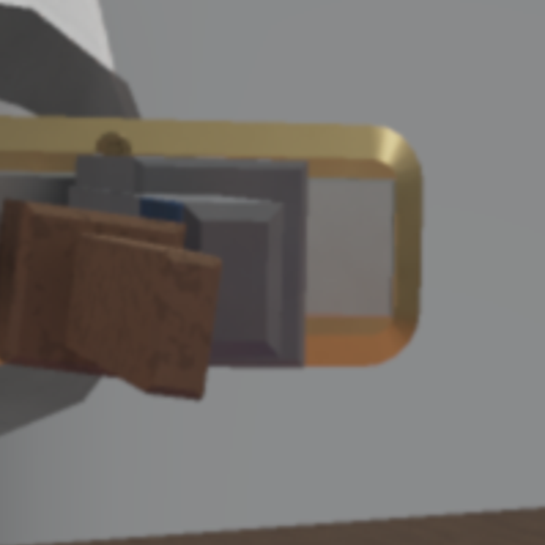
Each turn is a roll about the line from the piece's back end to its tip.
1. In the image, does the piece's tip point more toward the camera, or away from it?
Toward
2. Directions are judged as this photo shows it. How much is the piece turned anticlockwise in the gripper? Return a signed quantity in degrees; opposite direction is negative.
-7
